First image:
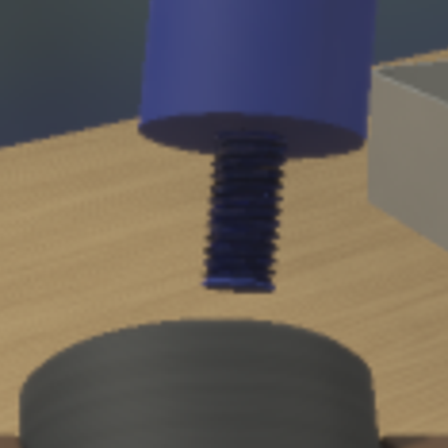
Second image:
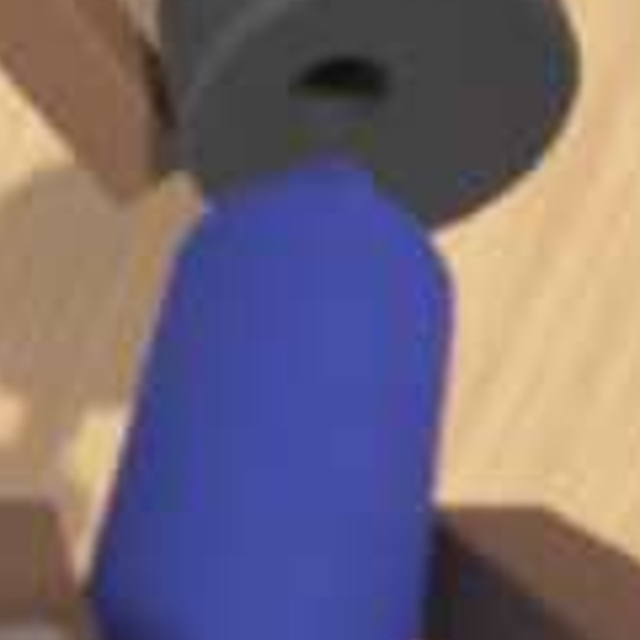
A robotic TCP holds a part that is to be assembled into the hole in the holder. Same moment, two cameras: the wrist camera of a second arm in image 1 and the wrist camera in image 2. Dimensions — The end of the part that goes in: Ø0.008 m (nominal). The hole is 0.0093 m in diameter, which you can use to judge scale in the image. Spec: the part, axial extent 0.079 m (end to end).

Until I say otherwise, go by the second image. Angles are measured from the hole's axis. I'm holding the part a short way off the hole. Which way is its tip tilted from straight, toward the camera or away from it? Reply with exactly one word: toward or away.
away
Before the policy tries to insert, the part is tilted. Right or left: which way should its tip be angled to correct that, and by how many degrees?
Left, 13.3 degrees
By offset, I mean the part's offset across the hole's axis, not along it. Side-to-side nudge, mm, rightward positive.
3 mm
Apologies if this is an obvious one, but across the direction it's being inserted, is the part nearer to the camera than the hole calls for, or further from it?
further
